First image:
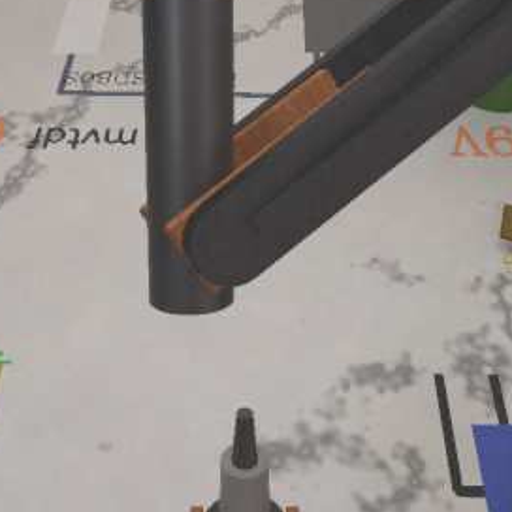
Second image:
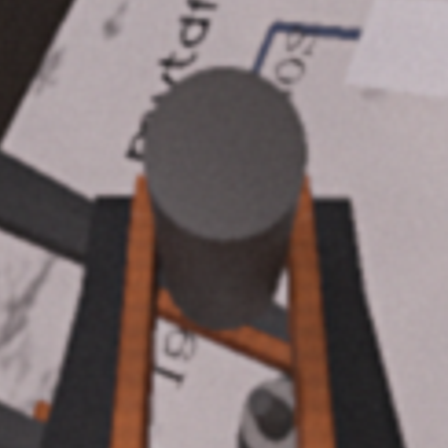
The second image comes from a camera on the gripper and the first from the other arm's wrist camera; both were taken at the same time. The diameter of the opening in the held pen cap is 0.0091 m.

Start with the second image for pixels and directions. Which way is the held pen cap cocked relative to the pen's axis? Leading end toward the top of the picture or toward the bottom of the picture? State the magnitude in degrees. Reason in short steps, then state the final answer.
Leading end at (222, 263)
30 mm back along its center line: (224, 181)
If it were straight, that would be at (136, 145)
The difference has a component of 39.2 px toward the bottom of the picture
At about 14.04 px/mm, that's 39.2 / 14.04 = 2.8 mm
Its tail end leans asin(2.8 / 30) = 5° that way, so its leading end points toward the top of the picture
So: Up, 5 deg

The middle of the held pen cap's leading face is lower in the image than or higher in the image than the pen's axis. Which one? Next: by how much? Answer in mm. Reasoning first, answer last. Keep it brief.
Leading end at (222, 263), pen at (259, 401)
Gap along the axis ≈ 20.2 mm
Pushed straight on, it lands at (263, 320)
Its miss has a component of 80.5 px toward the top of the picture
Scale that way ≈ 11.15 px/mm
Offset = 80.5 / 11.15 = 7.2 mm
So: Higher, 7.2 mm

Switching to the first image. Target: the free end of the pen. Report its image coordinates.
(244, 413)

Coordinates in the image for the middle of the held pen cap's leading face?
(191, 302)

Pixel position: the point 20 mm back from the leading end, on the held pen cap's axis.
(189, 148)

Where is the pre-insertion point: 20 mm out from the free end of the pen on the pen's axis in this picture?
(244, 294)

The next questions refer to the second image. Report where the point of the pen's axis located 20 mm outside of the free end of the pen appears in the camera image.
(215, 353)

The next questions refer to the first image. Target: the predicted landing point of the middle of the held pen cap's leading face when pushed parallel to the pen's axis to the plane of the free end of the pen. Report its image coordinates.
(196, 423)
